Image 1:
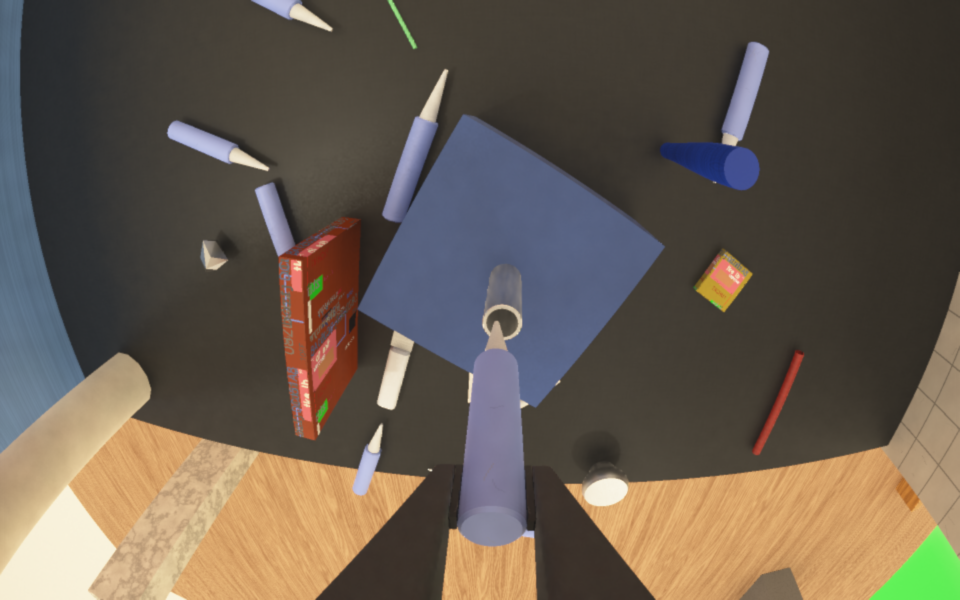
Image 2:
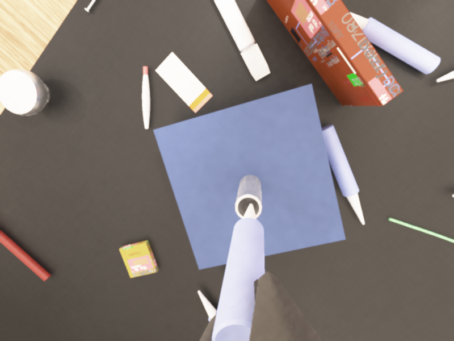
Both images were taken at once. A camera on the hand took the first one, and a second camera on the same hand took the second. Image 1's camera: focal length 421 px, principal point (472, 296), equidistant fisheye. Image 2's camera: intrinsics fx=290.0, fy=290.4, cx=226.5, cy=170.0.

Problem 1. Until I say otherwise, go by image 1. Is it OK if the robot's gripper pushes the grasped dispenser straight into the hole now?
No. Swing the grasped dispenser's back end 2° left, pivoting on its tip. Shift the grasped dispenser 0.0025 m right. Then push it straight in.

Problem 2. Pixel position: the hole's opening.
(502, 323)

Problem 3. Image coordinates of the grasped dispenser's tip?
(496, 323)

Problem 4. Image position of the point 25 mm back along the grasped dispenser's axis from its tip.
(496, 350)

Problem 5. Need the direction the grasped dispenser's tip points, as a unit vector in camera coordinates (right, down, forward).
[0.06, -0.38, 0.92]

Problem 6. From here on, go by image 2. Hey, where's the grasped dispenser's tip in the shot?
(251, 205)

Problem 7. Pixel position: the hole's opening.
(248, 207)

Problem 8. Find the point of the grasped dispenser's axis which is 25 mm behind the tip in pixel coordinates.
(249, 221)

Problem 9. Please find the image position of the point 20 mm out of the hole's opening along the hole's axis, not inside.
(247, 219)

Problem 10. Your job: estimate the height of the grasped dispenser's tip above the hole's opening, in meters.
0.0002

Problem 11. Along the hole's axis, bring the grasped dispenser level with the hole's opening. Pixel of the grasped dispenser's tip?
(251, 205)

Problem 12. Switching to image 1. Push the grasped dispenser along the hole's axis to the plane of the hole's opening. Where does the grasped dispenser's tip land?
(496, 323)
